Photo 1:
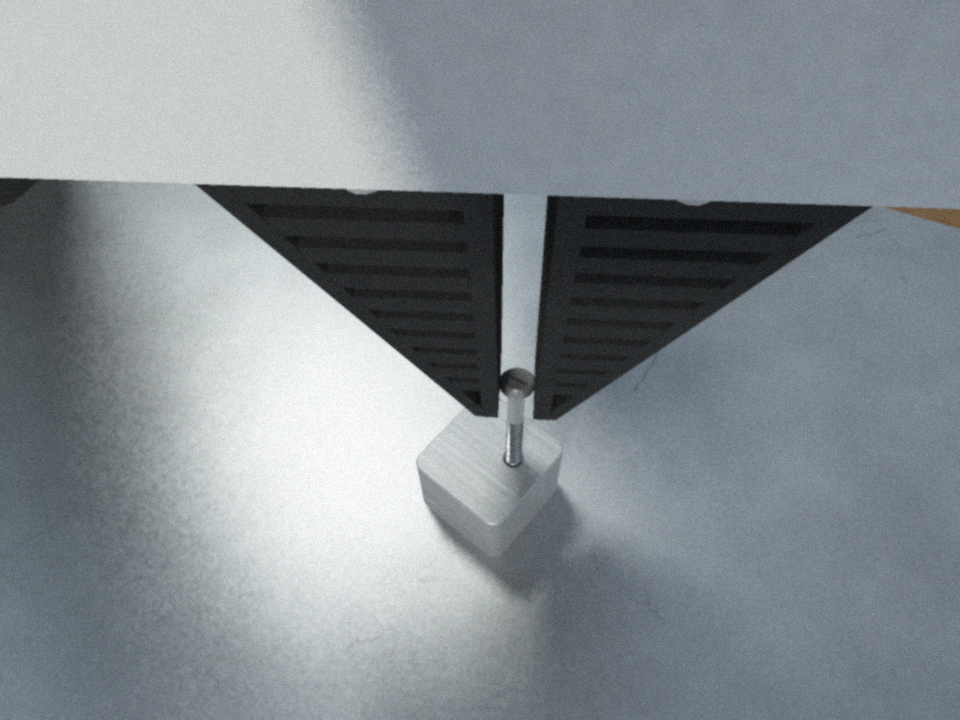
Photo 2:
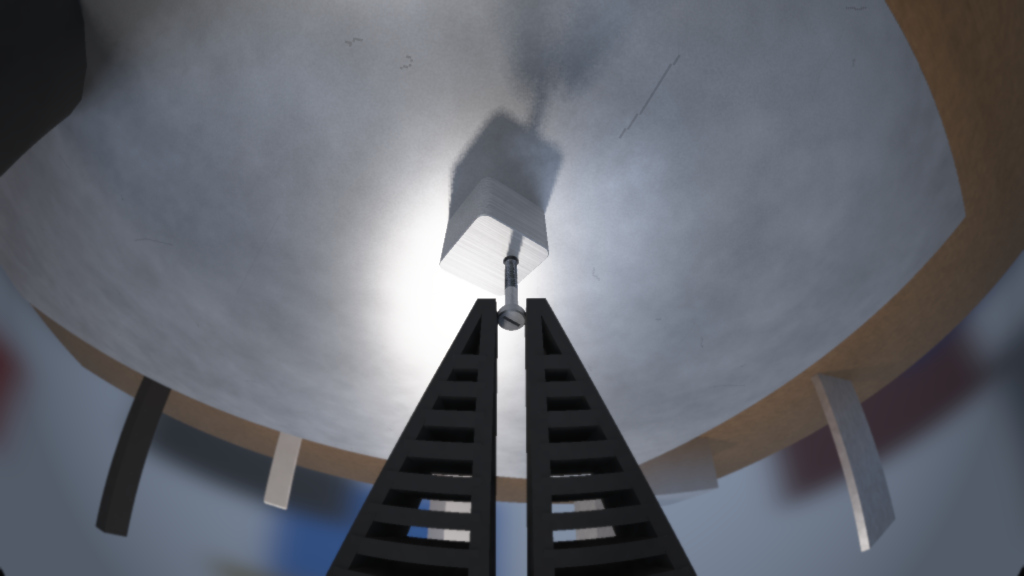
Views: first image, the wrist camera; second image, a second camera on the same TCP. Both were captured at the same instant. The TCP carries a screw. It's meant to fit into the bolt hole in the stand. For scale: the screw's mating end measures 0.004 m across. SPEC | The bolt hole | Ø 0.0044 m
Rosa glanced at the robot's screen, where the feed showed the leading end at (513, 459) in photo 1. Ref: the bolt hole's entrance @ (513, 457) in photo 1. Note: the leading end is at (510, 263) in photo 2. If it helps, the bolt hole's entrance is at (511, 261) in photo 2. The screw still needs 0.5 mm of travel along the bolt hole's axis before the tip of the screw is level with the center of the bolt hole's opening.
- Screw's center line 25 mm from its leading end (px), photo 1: (516, 387)
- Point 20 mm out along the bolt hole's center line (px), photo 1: (515, 416)
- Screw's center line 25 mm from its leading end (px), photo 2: (511, 314)
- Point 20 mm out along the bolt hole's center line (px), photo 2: (510, 310)
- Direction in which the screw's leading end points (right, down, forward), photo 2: [-0.01, -0.56, 0.83]
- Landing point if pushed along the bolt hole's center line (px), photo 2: (510, 262)
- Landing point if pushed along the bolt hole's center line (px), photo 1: (513, 460)

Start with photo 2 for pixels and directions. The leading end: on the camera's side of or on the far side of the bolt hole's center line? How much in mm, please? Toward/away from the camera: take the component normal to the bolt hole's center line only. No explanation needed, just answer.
Far side, 0.6 mm

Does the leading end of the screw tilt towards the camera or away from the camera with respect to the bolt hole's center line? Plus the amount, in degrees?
Away, 12°

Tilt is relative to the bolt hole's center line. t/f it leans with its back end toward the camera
true

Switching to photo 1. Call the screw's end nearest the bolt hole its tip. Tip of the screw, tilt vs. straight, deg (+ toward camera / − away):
12°

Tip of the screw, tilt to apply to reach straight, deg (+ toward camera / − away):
-12°
